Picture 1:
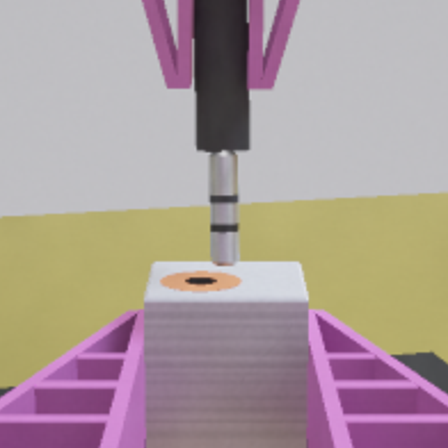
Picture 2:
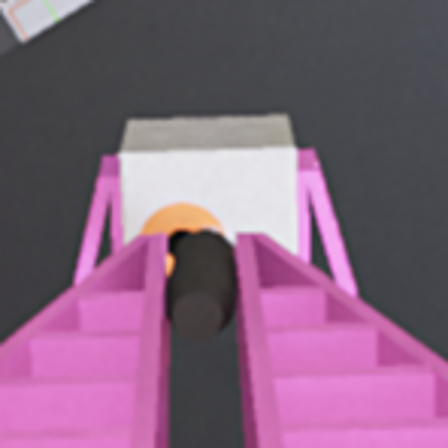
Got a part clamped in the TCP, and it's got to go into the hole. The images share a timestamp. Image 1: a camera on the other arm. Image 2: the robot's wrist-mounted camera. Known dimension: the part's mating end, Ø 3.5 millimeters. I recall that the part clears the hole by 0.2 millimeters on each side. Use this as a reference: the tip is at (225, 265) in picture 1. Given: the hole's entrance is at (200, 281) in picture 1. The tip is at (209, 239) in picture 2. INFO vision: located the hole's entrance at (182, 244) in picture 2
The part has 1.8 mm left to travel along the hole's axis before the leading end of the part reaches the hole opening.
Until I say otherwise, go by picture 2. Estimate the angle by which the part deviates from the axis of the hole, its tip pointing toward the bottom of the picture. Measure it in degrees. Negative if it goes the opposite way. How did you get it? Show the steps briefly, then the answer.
Tip at (209, 239)
30 mm back along its center line: (201, 287)
If it were straight, that would be at (208, 322)
The difference has a component of 34.1 px toward the top of the picture
At about 10.2 px/mm, that's 34.1 / 10.2 = 3.3 mm
Its back end leans asin(3.3 / 30) = 6° that way, so its tip points toward the bottom of the picture
Final answer: 6
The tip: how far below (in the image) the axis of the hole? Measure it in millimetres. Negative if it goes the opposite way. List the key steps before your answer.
Tip at (209, 239), hole at (182, 244)
Gap along the axis ≈ 1.8 mm
Pushed straight in, it lands at (209, 235)
Its miss has a component of 9.2 px toward the top of the picture
Scale that way ≈ 8.6 px/mm
Offset = 9.2 / 8.6 = 1.1 mm
Final answer: -1.1
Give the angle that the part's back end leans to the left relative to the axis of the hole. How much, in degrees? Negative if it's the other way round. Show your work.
Tip at (209, 239)
30 mm back along its center line: (201, 287)
If it were straight, that would be at (208, 322)
The difference has a component of 6.8 px to the left
At about 10.72 px/mm, that's 6.8 / 10.72 = 0.6 mm
Its back end leans asin(0.6 / 30) = 1° that way, so its tip points to the right
Final answer: 1
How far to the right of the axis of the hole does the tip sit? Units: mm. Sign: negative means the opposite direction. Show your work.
Tip at (209, 239), hole at (182, 244)
Gap along the axis ≈ 1.8 mm
Pushed straight in, it lands at (209, 235)
Its miss has a component of 26.4 px to the right
Scale that way ≈ 8.96 px/mm
Offset = 26.4 / 8.96 = 2.9 mm
Final answer: 2.9
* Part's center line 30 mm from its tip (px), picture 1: (220, 15)
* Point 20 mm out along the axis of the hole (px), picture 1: (200, 118)
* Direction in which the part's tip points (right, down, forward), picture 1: [0.02, 0.99, 0.15]
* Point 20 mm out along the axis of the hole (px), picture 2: (179, 296)
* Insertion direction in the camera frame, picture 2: [0.01, -0.23, 0.97]
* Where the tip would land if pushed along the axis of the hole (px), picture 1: (225, 279)
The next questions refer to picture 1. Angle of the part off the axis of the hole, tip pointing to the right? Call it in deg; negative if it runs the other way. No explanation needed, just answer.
1
